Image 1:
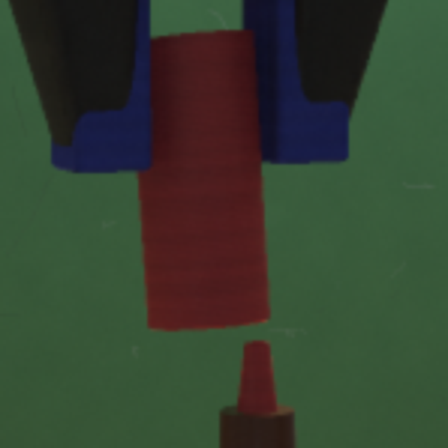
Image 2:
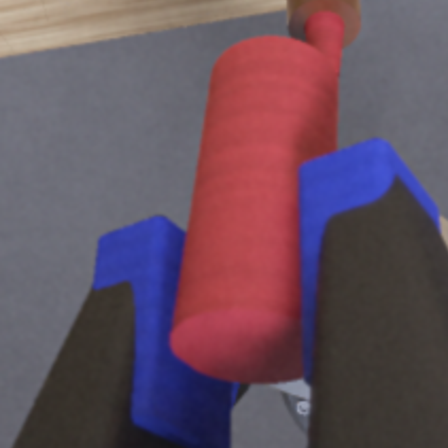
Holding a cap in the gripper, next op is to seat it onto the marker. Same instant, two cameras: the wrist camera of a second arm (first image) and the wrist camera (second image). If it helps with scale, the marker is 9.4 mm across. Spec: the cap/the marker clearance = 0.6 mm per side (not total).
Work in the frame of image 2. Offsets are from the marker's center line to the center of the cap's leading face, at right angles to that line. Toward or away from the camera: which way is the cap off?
Toward the camera

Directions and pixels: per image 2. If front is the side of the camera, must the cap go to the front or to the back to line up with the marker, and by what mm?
To the back, 1 mm.

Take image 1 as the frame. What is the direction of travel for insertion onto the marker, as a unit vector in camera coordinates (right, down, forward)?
[0.04, 0.97, 0.23]

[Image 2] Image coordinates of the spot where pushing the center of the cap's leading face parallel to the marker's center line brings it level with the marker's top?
[274, 70]

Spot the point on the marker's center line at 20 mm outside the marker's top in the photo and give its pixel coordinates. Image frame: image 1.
[256, 165]

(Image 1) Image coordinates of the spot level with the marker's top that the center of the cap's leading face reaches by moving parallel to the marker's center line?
[209, 341]

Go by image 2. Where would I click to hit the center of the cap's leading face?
[274, 83]

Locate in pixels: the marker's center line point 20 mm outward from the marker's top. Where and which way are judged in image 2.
[333, 226]

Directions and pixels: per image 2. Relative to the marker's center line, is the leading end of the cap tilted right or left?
right

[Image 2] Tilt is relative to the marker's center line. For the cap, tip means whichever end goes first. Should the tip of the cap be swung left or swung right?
It should be swung left.

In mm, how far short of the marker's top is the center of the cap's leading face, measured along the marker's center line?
2 mm

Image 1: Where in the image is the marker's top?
[257, 342]

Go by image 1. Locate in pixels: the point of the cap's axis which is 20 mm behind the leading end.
[197, 148]

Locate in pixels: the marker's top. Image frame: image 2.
[326, 76]

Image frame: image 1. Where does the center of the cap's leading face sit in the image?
[209, 324]

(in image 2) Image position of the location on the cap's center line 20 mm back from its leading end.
[261, 233]

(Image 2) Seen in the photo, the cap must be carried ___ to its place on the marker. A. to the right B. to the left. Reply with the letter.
A

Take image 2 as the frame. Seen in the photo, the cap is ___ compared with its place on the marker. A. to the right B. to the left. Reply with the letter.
B

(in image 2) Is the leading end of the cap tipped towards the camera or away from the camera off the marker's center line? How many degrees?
2° away

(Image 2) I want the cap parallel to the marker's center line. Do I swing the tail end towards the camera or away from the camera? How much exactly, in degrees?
2° away

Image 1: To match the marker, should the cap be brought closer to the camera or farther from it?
Closer

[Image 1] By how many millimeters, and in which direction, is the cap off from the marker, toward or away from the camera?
2 mm away from the camera
